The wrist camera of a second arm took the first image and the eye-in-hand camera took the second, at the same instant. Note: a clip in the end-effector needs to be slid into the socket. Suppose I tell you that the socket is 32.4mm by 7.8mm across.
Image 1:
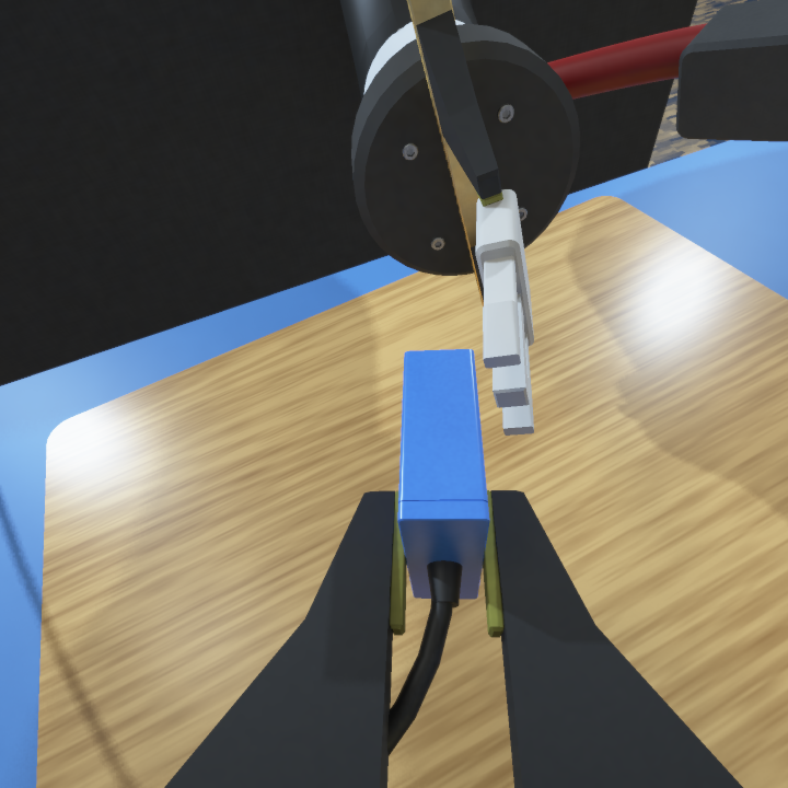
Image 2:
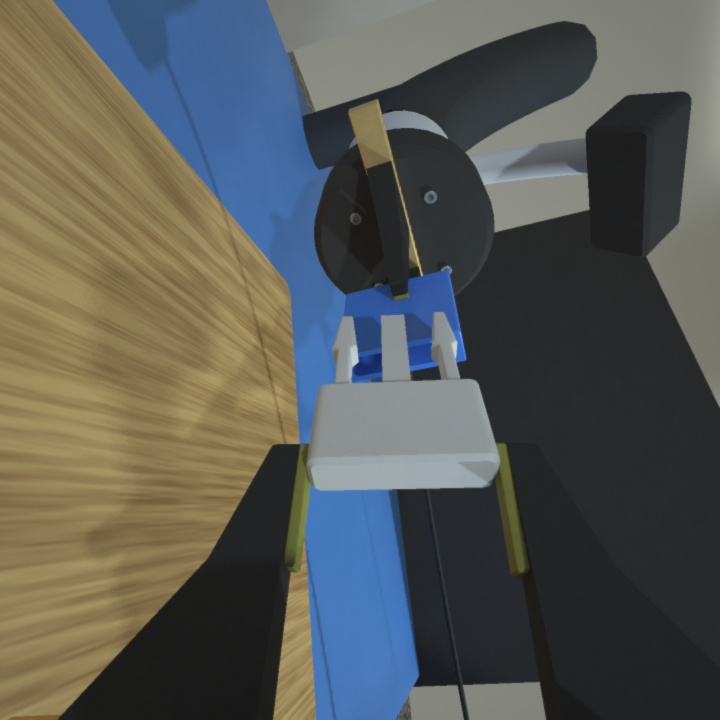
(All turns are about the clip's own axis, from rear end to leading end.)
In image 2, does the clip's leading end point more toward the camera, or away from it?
away
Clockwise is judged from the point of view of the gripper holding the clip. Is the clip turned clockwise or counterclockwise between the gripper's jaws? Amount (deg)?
0°
